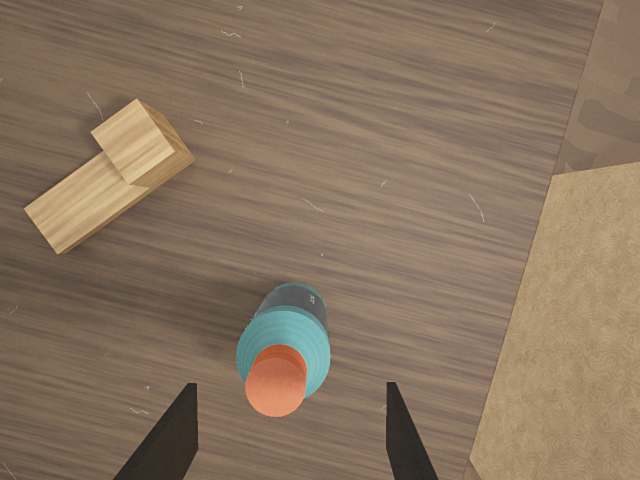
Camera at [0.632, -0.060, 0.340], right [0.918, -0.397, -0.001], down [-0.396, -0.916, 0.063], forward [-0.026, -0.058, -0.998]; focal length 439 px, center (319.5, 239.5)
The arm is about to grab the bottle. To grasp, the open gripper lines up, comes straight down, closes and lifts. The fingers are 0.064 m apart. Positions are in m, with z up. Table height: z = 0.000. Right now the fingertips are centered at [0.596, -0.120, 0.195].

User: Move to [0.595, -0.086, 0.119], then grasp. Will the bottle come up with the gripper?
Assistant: No.
